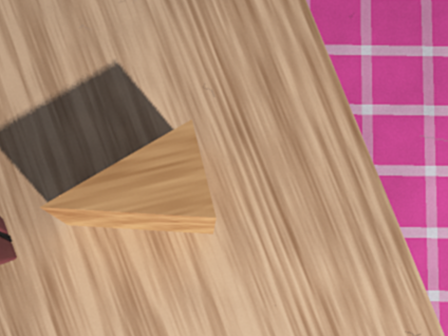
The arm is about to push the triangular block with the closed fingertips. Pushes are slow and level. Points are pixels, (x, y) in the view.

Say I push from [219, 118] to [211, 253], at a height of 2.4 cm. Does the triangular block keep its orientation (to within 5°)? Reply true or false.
false

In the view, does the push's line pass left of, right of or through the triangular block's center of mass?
Right of it

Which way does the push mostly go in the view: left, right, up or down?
down
